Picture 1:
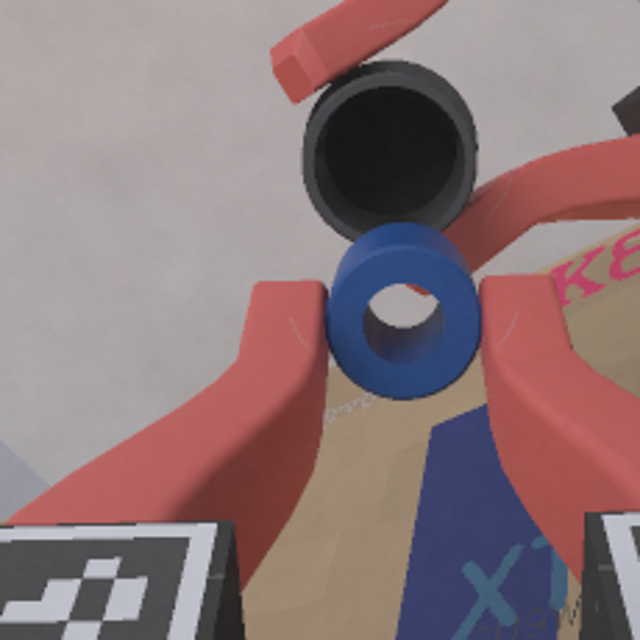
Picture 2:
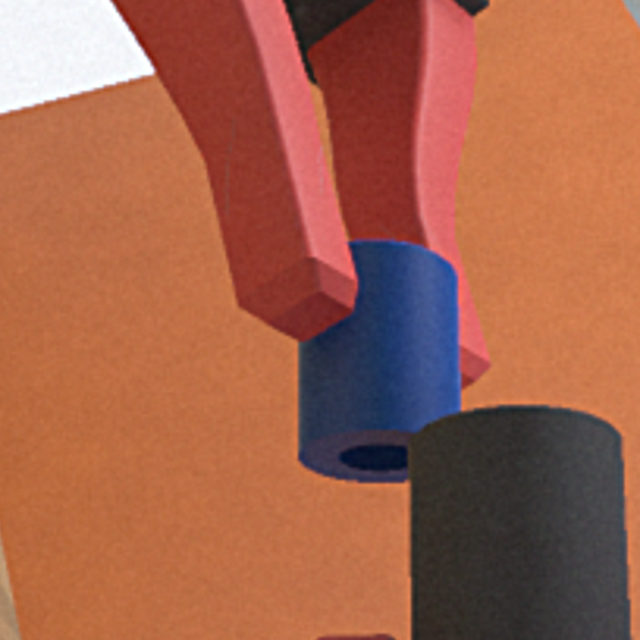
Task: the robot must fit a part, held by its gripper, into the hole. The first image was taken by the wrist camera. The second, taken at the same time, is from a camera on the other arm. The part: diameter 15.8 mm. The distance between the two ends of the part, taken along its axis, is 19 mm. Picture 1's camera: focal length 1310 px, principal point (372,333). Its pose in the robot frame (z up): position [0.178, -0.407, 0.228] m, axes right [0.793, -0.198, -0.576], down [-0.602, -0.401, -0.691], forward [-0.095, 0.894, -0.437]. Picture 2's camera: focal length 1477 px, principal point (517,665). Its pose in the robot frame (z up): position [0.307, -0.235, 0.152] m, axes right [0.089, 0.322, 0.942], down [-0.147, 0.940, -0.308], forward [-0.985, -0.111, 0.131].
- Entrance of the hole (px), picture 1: (389,163)
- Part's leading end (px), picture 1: (403,291)
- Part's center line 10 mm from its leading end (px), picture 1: (403,308)
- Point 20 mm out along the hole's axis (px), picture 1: (388,178)
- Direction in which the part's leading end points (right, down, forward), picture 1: [0.02, -0.20, 0.98]
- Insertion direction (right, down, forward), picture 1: [0.02, -0.20, 0.98]
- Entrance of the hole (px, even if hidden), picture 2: (515,441)
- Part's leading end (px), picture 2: (380,458)
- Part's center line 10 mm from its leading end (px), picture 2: (379,360)
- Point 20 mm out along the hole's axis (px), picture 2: (509,239)
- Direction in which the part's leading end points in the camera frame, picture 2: [0.03, 0.98, -0.19]
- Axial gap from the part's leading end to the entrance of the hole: 1 mm
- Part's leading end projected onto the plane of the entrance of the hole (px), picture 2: (380,467)
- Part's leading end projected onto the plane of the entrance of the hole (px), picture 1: (403,290)
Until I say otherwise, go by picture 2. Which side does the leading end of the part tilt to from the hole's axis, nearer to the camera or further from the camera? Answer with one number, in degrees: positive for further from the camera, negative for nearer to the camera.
0
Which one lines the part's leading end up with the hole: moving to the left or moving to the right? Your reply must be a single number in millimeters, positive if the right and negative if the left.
13
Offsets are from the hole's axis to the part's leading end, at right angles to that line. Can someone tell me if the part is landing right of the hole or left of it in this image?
It's landing left of it.
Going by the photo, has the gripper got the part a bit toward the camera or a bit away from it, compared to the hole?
A bit away from the camera, 7 mm.
